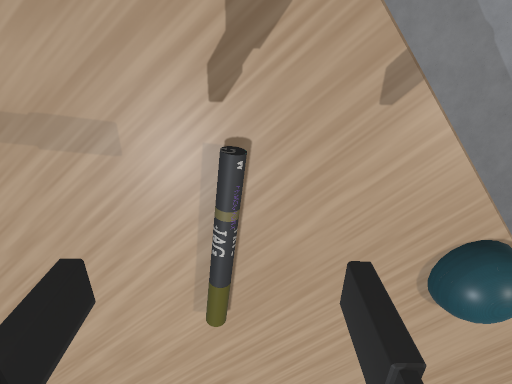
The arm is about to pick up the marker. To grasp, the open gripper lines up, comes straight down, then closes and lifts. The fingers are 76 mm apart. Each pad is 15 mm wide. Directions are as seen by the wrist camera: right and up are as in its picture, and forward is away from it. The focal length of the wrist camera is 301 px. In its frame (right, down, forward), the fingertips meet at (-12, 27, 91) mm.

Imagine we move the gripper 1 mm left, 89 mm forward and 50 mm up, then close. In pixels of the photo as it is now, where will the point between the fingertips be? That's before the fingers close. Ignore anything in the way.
(235, 153)

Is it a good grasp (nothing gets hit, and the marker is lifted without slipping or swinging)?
Yes

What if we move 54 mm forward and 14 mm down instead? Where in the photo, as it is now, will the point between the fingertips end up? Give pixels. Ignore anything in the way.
(231, 277)
